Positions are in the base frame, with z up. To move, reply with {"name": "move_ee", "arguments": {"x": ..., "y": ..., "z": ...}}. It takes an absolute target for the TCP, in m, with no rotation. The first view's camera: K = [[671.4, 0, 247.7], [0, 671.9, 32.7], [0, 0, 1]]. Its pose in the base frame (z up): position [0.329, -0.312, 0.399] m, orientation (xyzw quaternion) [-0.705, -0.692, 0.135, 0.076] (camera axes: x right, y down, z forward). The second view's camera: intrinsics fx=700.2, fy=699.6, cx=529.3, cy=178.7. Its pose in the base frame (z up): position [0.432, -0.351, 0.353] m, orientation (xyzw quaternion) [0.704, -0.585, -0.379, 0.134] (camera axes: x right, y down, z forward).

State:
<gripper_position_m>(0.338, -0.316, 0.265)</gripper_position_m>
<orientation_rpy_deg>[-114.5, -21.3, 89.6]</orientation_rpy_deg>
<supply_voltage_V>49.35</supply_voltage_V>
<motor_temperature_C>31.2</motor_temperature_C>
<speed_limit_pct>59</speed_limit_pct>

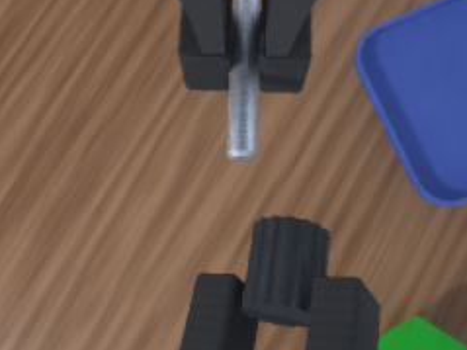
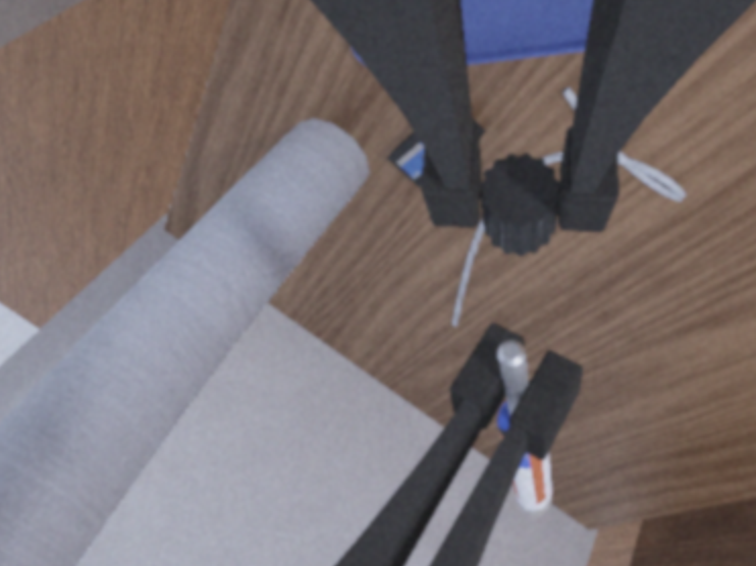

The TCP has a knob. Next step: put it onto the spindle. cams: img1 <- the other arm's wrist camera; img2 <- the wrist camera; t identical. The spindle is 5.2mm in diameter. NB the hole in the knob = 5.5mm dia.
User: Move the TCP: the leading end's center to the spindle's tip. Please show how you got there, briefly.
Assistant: Now at (0.338, -0.316, 0.265)
Move by (-0.011, -0.008, 0.022)
x: 0.338 - 0.011 = 0.327
y: -0.316 - 0.008 = -0.324
z: 0.265 + 0.022 = 0.287
So: {"name": "move_ee", "arguments": {"x": 0.327, "y": -0.324, "z": 0.287}}
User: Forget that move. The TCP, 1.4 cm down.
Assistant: {"name": "move_ee", "arguments": {"x": 0.338, "y": -0.316, "z": 0.251}}
